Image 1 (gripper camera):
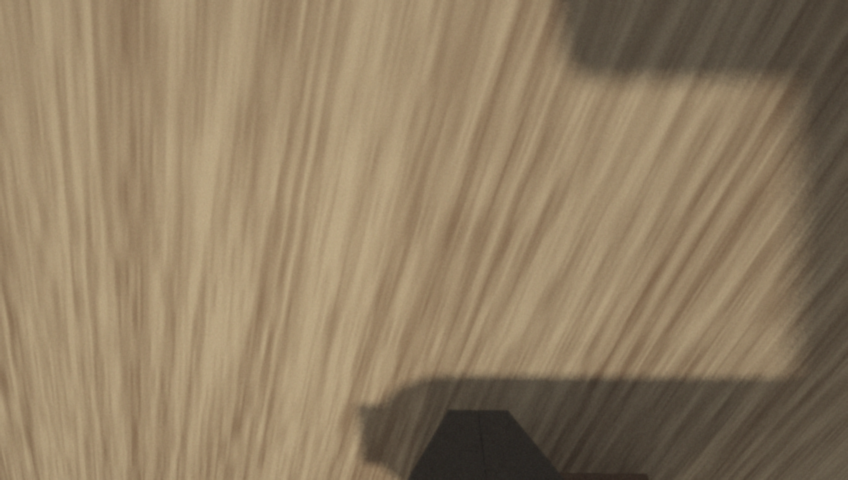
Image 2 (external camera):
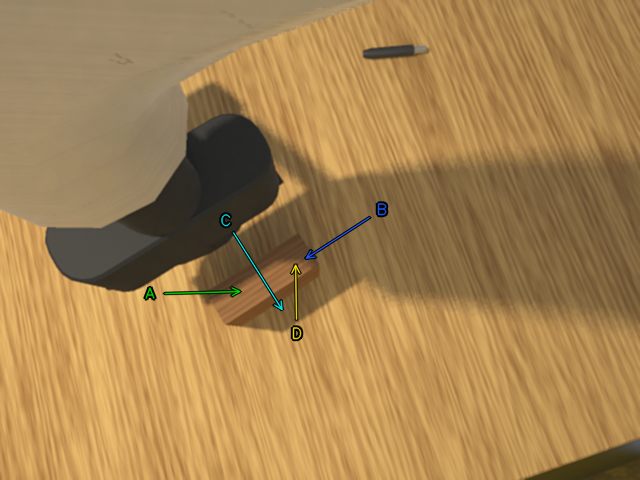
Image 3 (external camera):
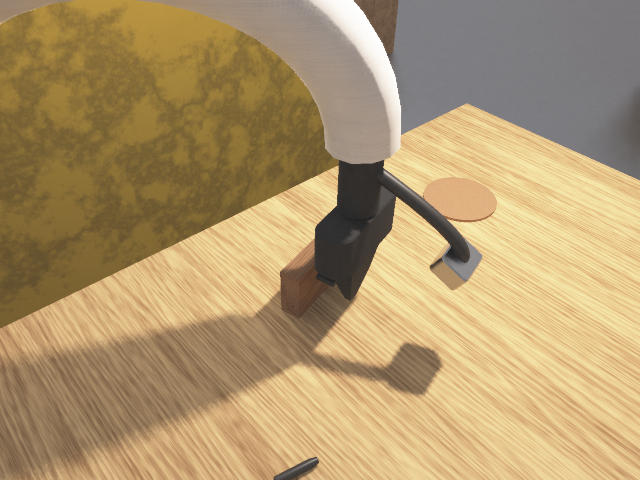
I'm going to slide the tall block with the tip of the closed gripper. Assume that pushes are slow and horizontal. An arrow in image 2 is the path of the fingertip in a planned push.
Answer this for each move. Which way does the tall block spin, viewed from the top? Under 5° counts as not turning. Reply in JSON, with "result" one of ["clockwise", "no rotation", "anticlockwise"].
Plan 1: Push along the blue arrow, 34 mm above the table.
{"result": "no rotation"}
